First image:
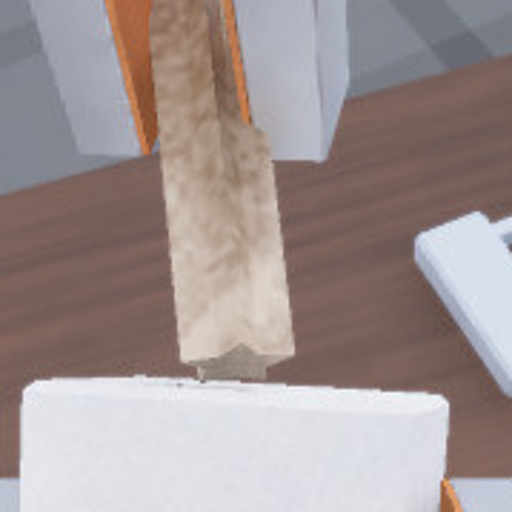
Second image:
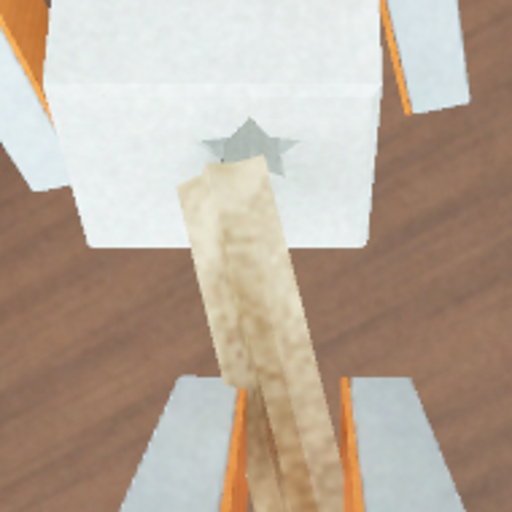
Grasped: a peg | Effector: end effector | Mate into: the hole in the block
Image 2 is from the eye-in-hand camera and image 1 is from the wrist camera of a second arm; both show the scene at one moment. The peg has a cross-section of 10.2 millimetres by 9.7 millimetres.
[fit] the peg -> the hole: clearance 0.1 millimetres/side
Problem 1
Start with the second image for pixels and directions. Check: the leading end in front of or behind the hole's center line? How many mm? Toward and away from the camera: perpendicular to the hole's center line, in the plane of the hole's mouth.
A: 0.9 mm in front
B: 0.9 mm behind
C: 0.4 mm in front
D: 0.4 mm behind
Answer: B

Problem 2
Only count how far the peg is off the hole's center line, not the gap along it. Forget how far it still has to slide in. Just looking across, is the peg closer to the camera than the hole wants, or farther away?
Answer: farther away
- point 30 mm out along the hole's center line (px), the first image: (220, 37)
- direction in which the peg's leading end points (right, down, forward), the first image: [0.10, 0.97, -0.22]
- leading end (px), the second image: (225, 173)

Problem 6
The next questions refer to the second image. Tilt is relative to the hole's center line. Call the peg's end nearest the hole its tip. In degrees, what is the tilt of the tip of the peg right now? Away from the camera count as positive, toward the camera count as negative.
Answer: -18°

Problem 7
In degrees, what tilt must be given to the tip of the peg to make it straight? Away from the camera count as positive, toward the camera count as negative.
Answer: +18°
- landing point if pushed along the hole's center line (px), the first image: (235, 388)
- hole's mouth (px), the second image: (251, 153)

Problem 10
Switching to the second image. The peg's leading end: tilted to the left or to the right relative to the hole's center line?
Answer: left

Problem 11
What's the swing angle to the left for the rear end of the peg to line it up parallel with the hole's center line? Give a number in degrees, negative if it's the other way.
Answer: 15
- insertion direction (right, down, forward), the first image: [-0.05, 0.99, 0.15]
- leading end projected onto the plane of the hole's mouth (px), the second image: (225, 157)
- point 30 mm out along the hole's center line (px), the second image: (247, 412)
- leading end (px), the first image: (236, 365)
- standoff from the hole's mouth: 2.1 mm
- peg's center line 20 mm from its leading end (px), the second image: (270, 356)

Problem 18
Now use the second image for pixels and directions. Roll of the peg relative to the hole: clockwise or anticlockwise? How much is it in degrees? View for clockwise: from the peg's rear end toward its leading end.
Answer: 21 deg anticlockwise
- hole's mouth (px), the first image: (203, 386)
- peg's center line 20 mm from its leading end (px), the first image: (215, 162)
